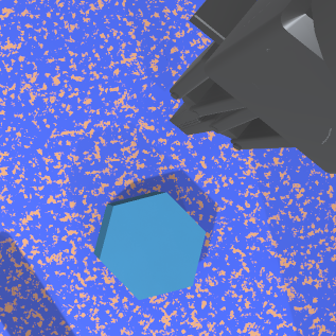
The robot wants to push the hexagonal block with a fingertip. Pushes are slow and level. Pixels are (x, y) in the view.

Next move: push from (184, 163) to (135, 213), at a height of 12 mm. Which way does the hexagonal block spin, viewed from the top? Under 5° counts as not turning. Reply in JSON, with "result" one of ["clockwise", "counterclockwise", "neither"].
{"result": "counterclockwise"}
